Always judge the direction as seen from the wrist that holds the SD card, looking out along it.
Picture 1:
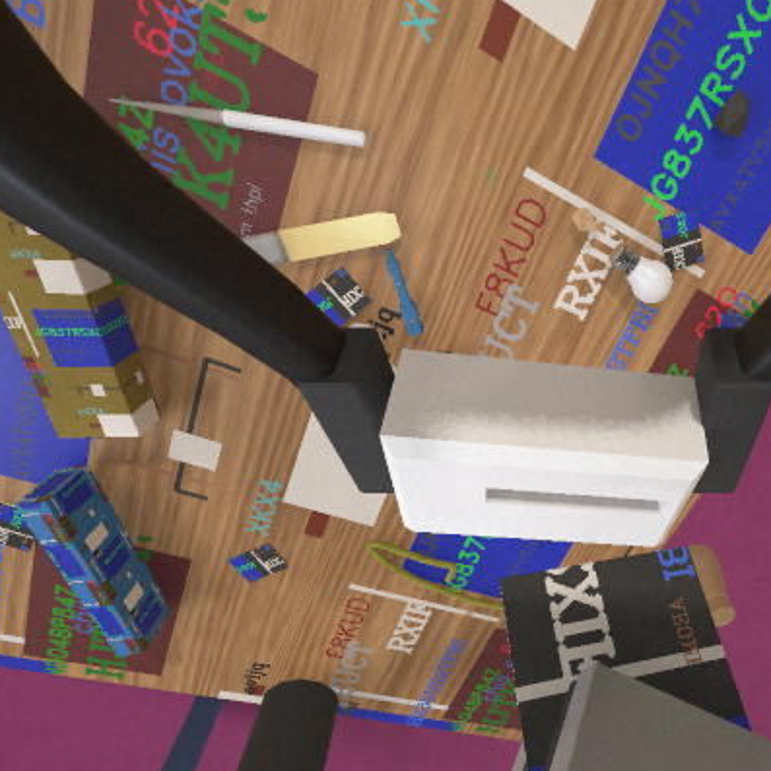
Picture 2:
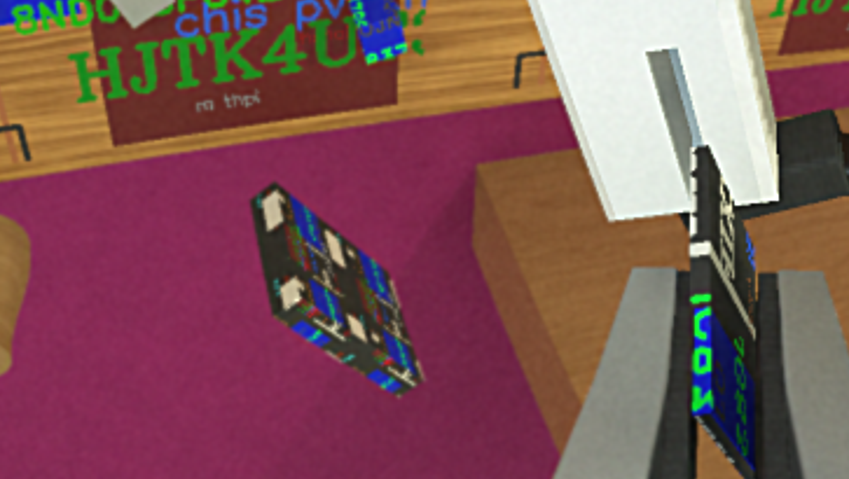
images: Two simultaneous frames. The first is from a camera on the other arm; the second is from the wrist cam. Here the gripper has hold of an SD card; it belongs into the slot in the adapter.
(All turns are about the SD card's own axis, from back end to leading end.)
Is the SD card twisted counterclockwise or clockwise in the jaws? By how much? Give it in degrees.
counterclockwise, 14 degrees
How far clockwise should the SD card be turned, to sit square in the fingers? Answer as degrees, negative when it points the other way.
14
